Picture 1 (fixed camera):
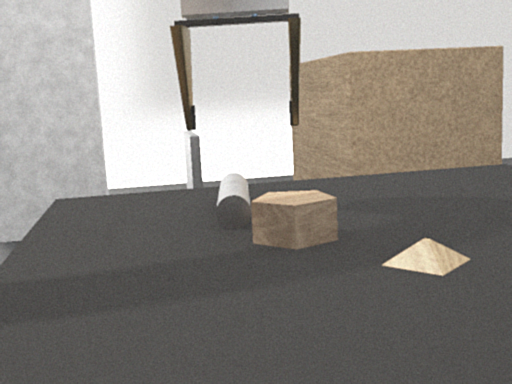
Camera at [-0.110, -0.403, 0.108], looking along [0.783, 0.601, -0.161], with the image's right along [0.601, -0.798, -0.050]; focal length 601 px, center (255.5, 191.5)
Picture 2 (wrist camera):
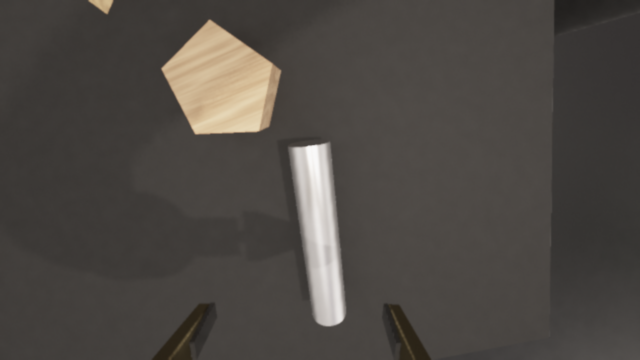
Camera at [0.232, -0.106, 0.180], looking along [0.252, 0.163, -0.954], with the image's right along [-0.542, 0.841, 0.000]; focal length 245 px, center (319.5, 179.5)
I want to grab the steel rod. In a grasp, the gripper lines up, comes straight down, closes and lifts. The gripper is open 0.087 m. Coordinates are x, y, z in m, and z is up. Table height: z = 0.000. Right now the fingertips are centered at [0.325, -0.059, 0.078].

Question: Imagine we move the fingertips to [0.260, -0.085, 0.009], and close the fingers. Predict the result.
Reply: It swings in the fingers, since they grip too far from its center of mass.

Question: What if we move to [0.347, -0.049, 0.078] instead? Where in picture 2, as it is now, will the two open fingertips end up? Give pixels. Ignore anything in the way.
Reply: [215, 343] and [372, 344]

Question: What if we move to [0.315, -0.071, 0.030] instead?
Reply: [233, 236] and [360, 237]
